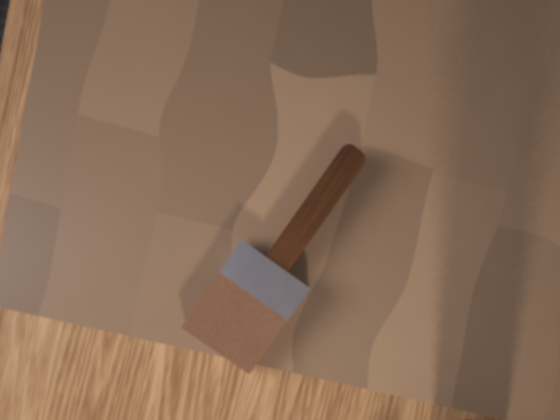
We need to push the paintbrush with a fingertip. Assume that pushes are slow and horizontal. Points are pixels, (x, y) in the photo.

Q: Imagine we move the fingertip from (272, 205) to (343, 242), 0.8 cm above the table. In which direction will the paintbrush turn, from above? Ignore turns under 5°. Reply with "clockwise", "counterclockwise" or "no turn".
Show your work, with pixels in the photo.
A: In the photo, it goes mostly right.
The center of mass is at (270, 273).
The push's line passes above the center of mass.
Pushing right, above the center of mass, turns it clockwise.
Answer: clockwise
